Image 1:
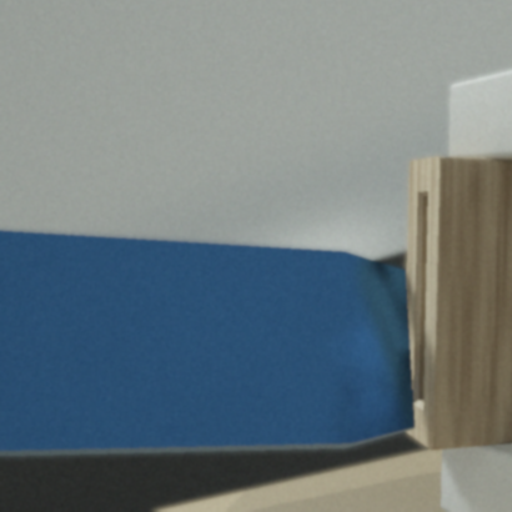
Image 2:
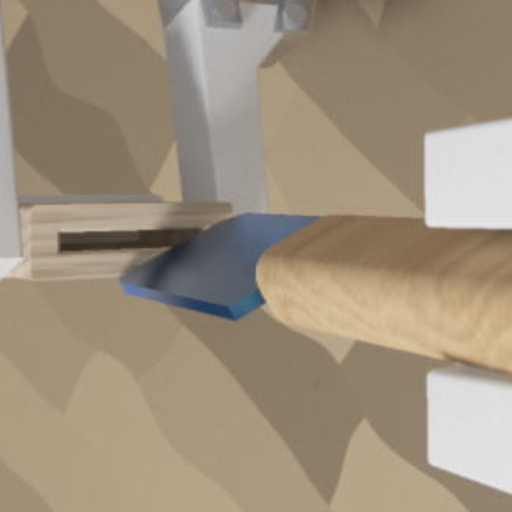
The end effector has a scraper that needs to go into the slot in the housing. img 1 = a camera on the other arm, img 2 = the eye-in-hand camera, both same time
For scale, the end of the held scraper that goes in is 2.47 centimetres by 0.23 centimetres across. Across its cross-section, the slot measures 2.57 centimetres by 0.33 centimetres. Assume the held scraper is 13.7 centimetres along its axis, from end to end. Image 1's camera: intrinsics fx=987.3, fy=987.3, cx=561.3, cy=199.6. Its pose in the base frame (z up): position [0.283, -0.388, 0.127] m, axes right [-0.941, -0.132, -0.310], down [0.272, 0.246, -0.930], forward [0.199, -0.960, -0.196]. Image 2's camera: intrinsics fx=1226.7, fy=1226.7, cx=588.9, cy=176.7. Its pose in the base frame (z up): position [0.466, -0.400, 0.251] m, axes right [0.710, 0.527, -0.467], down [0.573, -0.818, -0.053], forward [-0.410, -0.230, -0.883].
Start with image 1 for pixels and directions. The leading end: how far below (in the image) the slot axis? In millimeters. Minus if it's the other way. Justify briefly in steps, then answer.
Leading end at (409, 347), slot at (420, 299)
Gap along the axis ≈ 0.7 mm
Pushed straight in, it lands at (414, 346)
Its miss has a component of 47.7 px down in the image
Scale that way ≈ 8.03 px/mm
Offset = 47.7 / 8.03 = 5.9 mm
=> 5.9
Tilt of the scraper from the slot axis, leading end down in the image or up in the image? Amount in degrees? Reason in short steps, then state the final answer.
Leading end at (409, 347)
30 mm back along its center line: (152, 342)
If it were straight, that would be at (151, 357)
The difference has a component of 15.5 px up in the image
At about 8.93 px/mm, that's 15.5 / 8.93 = 1.7 mm
Its back end leans asin(1.7 / 30) = 3° that way, so its leading end points down in the image
=> down, 3°
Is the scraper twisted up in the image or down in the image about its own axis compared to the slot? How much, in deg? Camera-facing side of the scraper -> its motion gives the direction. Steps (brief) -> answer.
Across its leading end, its midline runs from (404, 271) to (414, 428)
Matched to the slot, that would run from (415, 265) to (402, 429)
So it's rolled about 27° up in the image
=> up, 27°
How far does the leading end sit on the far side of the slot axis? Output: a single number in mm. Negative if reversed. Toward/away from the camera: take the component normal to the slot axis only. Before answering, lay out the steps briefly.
Image 1: leading end at (409, 347), slot at (420, 299)
Image 2: leading end at (173, 250), slot at (137, 239)
Let g be the gap along the axis, d the offset away from image 1's camera, and s the offset downward in image 1
s ≈ 5.9 mm
In image 1 it looks 1.5 mm out along the axis: 0.96 g + 0.29 d - 0.01 s = 1.5
In image 2 it looks 1.4 mm across the axis (down is positive): 0.97 d - 0.22 s = 1.4
Solving: g = 0.8 mm, d = 2.8 mm
=> 2.8
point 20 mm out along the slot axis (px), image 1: (253, 302)
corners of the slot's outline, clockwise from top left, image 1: (418, 196), (426, 195), (422, 404), (414, 400)
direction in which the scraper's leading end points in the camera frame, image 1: [0.90, 0.08, 0.42]
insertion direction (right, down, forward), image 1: [0.90, 0.02, 0.43]
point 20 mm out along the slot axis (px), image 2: (179, 242)
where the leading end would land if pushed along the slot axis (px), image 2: (172, 250)
